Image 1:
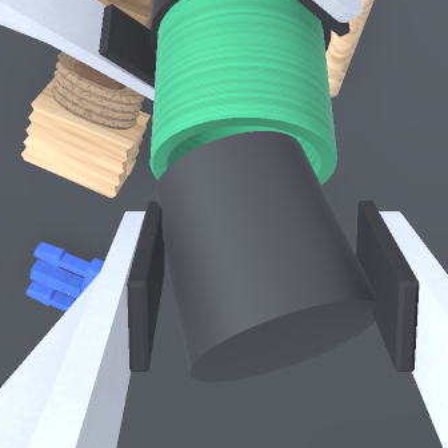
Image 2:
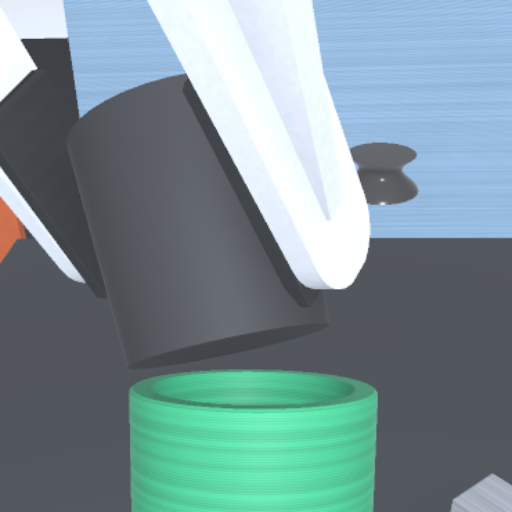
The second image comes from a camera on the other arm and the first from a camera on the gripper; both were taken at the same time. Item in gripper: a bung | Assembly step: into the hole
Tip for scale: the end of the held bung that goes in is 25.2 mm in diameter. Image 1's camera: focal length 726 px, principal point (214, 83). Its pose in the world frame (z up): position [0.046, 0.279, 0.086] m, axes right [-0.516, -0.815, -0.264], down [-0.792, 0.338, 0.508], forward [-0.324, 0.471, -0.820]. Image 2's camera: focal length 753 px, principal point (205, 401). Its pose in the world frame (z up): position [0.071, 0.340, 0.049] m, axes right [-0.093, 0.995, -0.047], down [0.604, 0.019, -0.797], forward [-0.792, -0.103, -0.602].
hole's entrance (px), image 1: (243, 167)
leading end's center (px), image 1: (229, 175)
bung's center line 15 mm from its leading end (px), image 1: (260, 266)
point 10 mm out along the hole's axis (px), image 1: (244, 223)
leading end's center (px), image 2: (228, 347)
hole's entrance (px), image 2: (252, 386)
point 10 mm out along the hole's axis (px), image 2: (253, 306)
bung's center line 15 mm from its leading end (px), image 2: (201, 220)
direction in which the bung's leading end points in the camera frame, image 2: [0.21, 0.98, -0.02]
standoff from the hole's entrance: 6 mm
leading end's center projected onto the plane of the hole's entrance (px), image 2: (227, 396)
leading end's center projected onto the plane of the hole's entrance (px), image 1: (229, 142)
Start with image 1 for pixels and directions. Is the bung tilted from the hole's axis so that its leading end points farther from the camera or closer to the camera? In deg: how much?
1.1° closer
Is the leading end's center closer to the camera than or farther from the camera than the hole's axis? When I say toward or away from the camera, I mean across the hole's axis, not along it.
closer
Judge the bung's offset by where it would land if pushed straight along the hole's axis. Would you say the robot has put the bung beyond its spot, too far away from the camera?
No
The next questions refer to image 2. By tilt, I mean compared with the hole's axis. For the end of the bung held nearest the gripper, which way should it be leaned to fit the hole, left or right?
right
